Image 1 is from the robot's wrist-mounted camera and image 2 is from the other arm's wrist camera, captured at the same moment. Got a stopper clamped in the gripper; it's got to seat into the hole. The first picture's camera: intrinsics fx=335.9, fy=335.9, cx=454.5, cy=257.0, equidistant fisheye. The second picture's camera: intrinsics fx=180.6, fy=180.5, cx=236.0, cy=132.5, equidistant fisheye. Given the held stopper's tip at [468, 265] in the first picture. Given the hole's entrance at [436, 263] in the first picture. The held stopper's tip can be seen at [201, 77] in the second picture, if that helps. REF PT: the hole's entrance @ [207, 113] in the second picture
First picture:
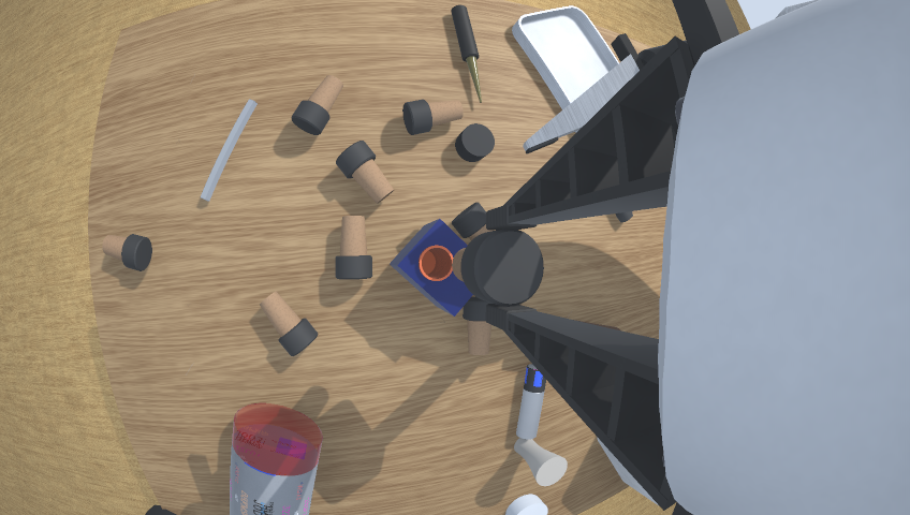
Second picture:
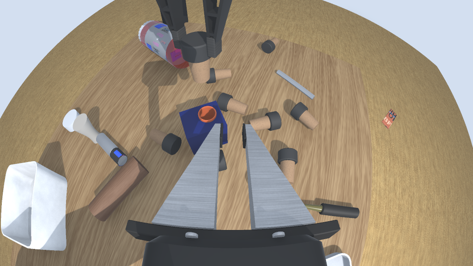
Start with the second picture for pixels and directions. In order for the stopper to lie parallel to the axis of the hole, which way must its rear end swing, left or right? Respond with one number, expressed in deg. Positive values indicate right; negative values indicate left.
0
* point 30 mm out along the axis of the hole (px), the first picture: [451, 264]
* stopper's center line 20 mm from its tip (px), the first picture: [486, 266]
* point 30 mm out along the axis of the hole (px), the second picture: [204, 96]
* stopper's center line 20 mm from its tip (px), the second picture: [199, 60]
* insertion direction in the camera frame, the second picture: [-0.03, 0.49, 0.87]
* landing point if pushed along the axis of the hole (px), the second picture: [207, 113]
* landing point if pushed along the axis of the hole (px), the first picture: [436, 262]
